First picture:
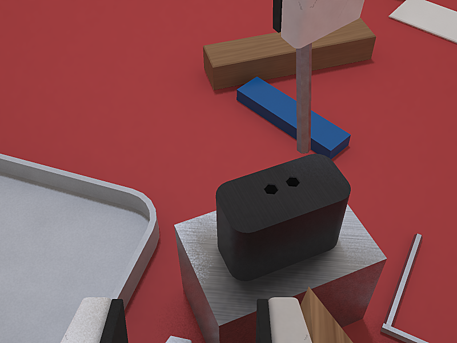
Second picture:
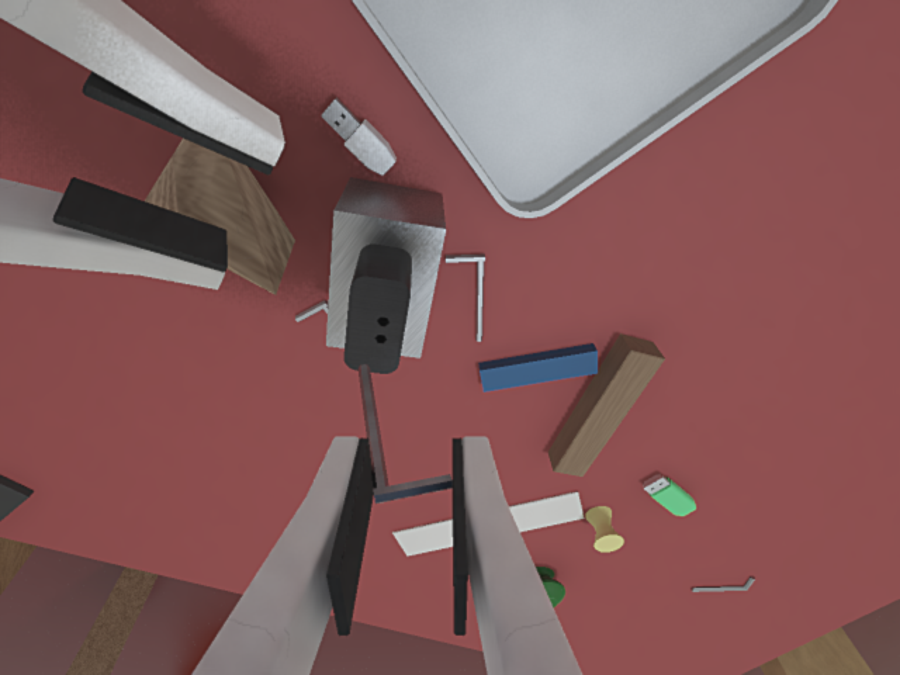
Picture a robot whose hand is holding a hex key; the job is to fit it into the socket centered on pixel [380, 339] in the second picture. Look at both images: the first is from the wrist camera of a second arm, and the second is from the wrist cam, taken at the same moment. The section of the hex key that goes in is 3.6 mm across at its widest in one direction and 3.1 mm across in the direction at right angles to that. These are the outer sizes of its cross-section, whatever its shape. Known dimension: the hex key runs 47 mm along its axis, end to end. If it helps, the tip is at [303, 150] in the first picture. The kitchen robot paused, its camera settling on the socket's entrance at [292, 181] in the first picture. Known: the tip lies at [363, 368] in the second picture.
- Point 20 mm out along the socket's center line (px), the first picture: [299, 131]
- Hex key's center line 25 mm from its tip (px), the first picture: [303, 62]
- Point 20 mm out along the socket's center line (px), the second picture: [375, 377]
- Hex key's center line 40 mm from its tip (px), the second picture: [379, 475]
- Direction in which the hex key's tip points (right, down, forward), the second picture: [-0.23, -0.56, 0.79]
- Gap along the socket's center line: 16.7 mm
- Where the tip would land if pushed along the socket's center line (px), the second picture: [369, 337]
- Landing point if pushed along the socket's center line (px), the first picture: [297, 191]

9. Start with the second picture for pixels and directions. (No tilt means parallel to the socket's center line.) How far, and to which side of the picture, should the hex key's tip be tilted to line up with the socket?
11° to the right

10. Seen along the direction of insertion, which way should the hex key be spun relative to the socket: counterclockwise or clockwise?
It should be spun clockwise.
